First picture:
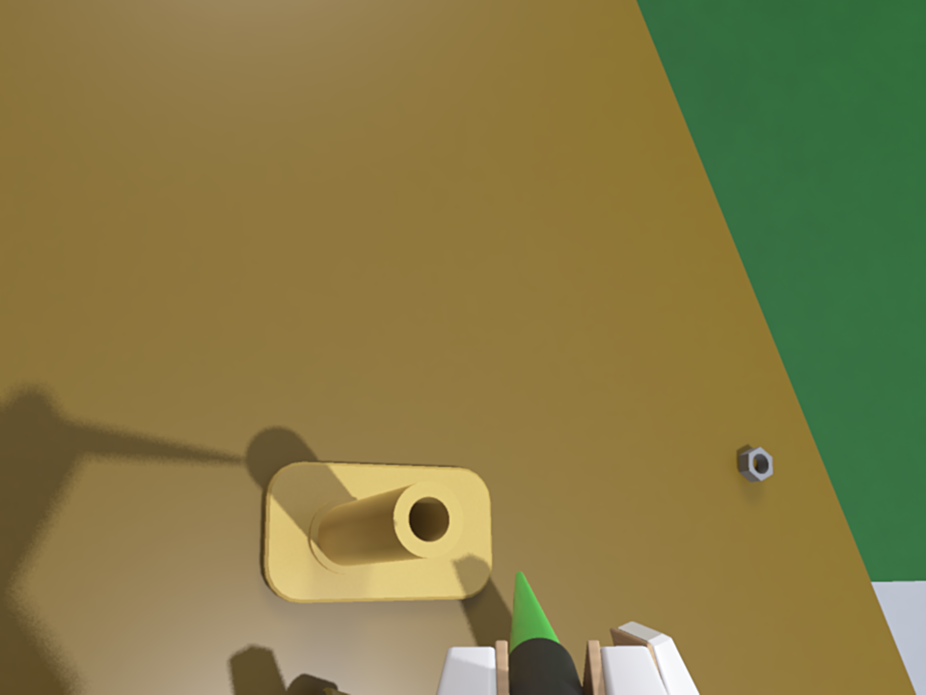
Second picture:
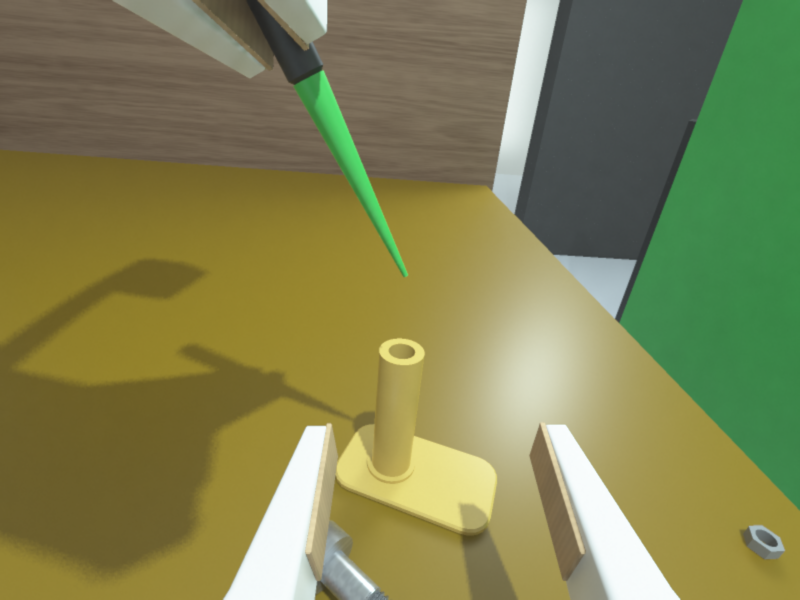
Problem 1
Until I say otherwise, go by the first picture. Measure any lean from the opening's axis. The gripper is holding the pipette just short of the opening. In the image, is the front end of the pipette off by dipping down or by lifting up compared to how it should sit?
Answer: up
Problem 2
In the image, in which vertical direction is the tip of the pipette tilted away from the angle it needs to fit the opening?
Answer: Up
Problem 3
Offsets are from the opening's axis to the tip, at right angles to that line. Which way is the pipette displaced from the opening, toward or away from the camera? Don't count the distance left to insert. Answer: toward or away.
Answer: away
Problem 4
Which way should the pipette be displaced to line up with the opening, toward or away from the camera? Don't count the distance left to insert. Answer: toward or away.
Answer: toward
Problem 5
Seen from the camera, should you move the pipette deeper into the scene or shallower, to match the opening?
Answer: Shallower
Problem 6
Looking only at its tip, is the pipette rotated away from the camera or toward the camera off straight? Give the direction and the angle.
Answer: Away from the camera, 27°
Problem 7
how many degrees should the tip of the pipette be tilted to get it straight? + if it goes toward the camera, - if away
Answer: +27°
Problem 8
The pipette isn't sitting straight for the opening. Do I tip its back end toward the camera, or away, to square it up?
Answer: Away
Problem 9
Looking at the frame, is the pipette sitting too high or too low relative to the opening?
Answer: Too low
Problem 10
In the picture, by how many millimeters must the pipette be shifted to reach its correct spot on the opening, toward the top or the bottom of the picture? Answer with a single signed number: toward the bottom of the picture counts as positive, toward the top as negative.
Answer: -13 mm
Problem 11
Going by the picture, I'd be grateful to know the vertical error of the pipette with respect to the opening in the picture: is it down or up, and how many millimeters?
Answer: Down, 13 mm
